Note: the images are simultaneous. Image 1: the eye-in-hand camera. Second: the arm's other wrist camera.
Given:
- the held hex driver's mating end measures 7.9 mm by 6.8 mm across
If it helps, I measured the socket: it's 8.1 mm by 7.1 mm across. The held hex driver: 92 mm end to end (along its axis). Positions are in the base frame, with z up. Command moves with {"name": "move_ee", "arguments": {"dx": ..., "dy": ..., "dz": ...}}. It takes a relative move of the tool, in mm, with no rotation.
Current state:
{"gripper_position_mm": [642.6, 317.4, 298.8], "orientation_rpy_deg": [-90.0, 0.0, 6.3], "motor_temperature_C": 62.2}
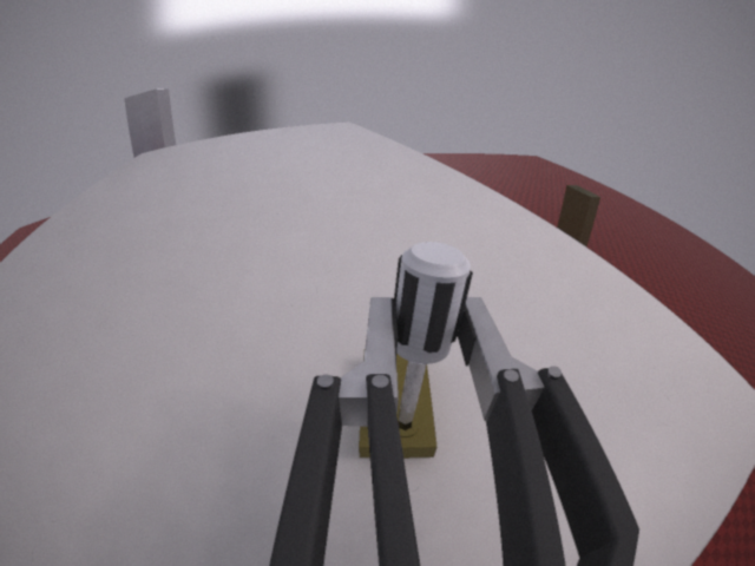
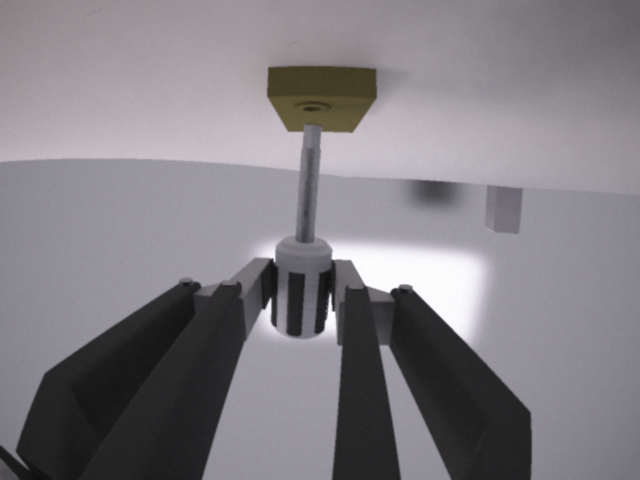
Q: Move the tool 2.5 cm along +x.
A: {"name": "move_ee", "arguments": {"dx": 25.0, "dy": 0.0, "dz": 0.0}}
